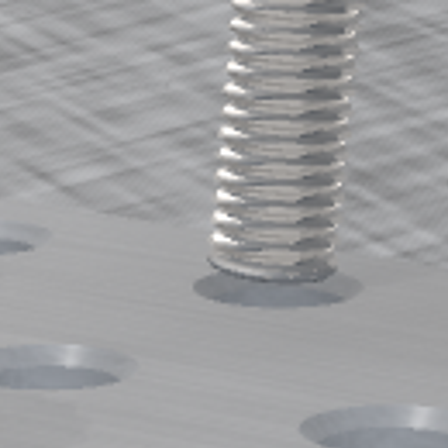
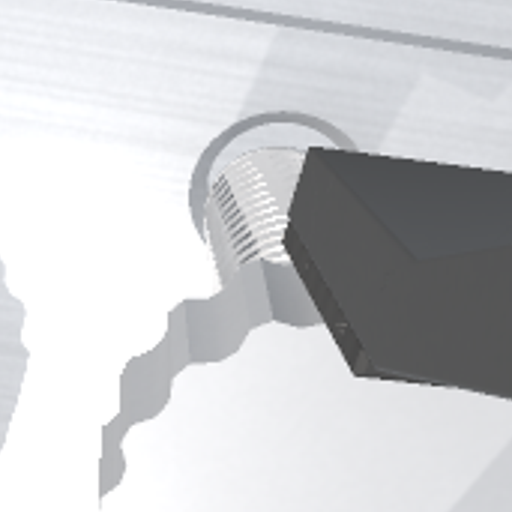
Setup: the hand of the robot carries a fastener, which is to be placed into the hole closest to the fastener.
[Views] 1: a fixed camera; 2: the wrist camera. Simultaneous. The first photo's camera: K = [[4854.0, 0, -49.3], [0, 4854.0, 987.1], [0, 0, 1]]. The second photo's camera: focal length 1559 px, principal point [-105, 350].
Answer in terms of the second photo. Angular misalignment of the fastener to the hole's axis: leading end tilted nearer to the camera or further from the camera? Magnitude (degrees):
1° further
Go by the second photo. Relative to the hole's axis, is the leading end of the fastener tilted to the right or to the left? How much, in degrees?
5° left
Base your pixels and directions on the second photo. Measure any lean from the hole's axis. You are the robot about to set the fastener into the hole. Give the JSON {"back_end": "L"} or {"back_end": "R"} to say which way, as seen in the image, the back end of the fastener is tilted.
{"back_end": "R"}
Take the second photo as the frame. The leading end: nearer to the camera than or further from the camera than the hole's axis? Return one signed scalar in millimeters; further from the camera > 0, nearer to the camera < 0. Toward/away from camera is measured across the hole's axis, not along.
1
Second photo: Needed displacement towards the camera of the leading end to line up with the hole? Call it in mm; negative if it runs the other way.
1
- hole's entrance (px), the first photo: [278, 287]
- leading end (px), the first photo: [271, 267]
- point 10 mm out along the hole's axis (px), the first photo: [279, 204]
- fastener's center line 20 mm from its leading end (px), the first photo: [287, 101]
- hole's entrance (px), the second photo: [279, 196]
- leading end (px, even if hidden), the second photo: [272, 209]
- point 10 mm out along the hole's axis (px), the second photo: [279, 230]
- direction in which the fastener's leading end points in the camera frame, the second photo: [0.12, -0.44, 0.89]
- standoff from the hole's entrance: 2 mm
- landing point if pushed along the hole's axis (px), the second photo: [272, 201]
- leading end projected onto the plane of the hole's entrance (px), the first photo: [271, 287]
